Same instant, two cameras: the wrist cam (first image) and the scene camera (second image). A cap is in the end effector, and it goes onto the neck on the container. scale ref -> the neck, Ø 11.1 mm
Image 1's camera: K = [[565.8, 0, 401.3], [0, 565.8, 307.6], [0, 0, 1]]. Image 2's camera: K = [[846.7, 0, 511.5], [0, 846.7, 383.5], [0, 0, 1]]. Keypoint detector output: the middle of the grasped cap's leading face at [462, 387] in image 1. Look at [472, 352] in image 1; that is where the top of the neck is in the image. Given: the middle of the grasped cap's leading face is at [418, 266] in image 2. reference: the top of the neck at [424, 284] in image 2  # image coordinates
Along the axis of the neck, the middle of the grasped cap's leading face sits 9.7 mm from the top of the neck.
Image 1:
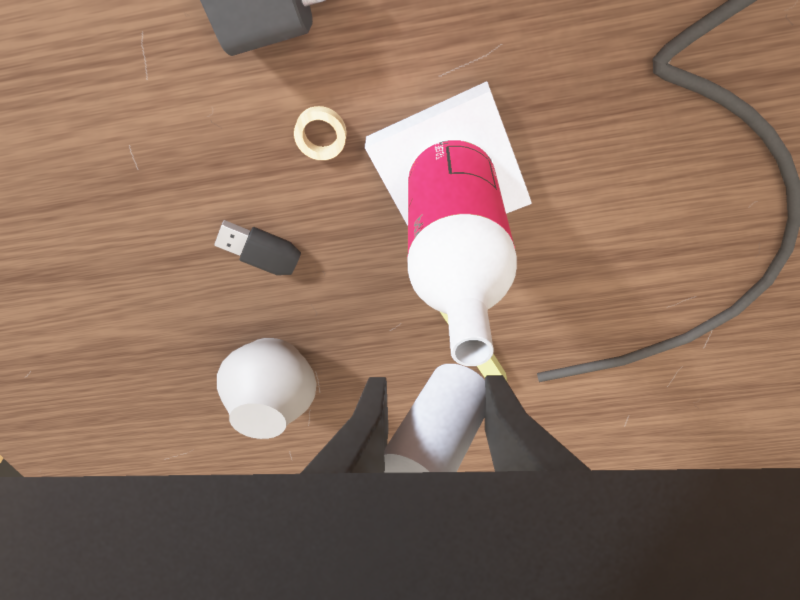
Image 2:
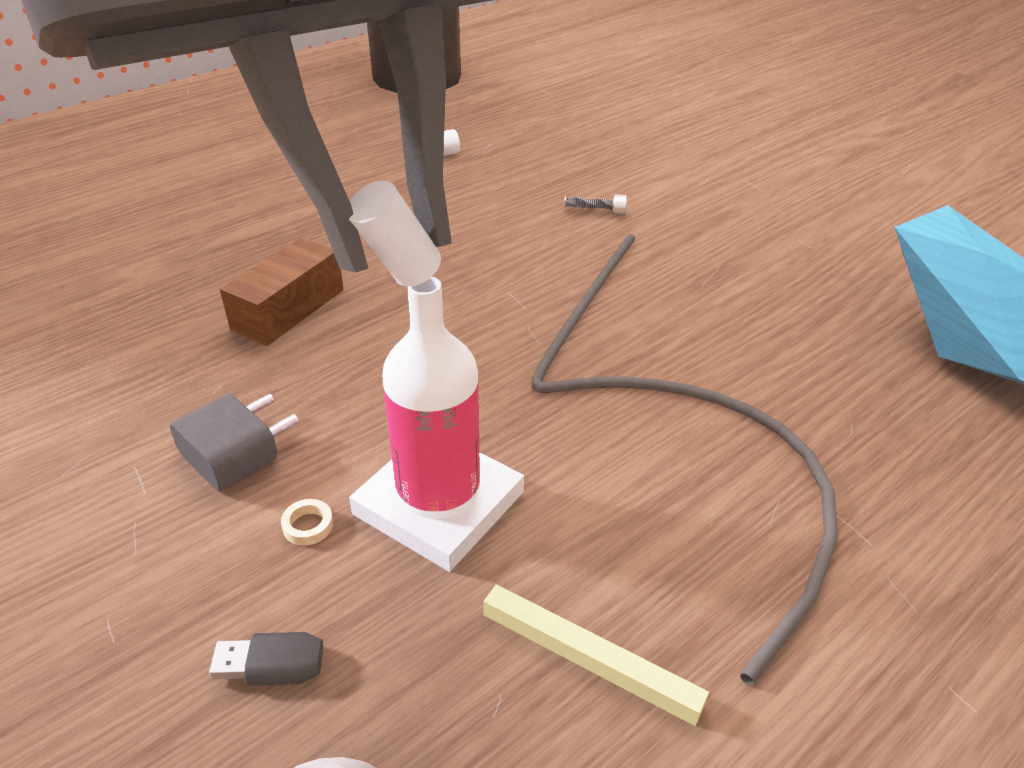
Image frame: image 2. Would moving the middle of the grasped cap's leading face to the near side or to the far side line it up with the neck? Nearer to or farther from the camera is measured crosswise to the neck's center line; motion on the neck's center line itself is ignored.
Far side

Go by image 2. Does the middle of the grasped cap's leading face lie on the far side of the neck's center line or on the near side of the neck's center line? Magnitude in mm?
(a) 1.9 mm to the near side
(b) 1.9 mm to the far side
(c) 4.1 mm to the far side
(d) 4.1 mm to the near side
d
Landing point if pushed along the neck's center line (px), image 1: [459, 360]

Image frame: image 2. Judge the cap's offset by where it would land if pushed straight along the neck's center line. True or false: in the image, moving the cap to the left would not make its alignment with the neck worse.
False
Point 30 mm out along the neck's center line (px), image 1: [483, 447]
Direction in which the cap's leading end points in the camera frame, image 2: [0.38, 0.53, 0.76]
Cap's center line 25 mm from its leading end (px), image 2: [379, 212]
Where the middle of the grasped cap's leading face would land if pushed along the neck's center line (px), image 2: [420, 292]
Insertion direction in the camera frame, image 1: [0.01, -0.65, 0.76]

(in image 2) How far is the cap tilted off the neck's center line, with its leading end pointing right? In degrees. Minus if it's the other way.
24.5

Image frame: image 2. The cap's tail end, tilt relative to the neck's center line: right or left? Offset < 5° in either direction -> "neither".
Left

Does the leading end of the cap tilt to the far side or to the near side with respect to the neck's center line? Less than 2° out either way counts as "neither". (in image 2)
Far side

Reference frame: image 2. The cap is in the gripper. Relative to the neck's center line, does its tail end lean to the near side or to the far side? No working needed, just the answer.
Near side
